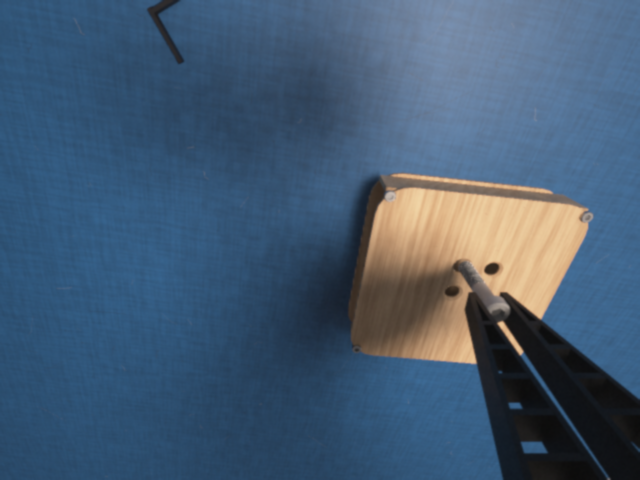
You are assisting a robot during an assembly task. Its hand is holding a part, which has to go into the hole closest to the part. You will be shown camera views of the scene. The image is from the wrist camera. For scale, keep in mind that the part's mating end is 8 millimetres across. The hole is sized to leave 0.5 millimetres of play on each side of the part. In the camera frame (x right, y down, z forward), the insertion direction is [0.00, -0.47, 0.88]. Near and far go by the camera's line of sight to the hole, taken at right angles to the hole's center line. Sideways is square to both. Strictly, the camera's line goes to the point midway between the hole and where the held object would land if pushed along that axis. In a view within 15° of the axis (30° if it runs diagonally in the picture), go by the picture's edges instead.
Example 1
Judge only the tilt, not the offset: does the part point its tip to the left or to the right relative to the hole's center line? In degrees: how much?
0°

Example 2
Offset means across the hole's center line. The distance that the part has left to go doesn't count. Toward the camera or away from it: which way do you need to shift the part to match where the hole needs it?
Away
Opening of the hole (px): (462, 267)
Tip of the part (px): (464, 266)
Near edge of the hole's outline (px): (458, 262)
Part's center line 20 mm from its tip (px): (479, 287)
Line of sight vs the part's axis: 39°
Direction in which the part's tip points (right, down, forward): [0.00, -0.48, 0.88]
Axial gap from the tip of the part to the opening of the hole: 3 mm
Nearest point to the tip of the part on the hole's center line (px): (464, 270)
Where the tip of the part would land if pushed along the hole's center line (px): (462, 263)
